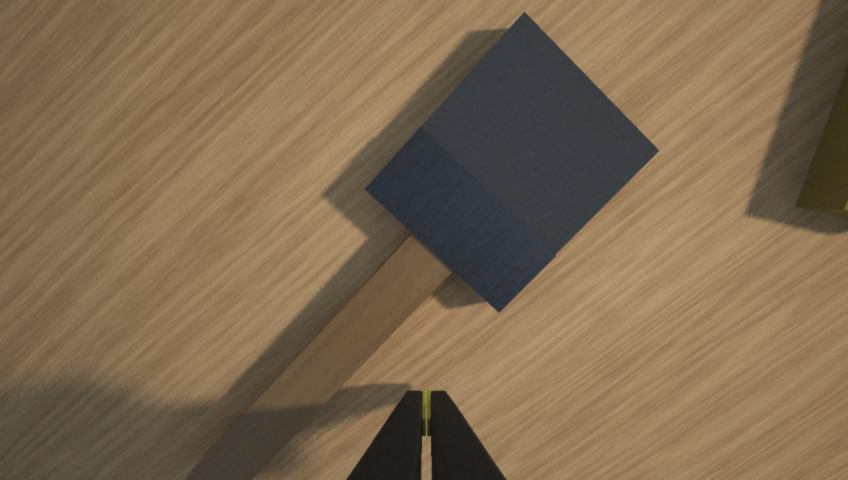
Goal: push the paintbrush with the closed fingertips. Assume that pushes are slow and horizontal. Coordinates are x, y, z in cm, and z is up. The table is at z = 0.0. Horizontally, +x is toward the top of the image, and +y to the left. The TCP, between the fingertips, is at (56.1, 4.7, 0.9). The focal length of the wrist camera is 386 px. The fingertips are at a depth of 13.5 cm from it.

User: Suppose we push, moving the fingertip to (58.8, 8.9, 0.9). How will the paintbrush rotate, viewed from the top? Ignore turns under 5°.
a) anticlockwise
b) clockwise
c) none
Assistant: b

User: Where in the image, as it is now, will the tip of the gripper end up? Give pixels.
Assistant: (304, 321)
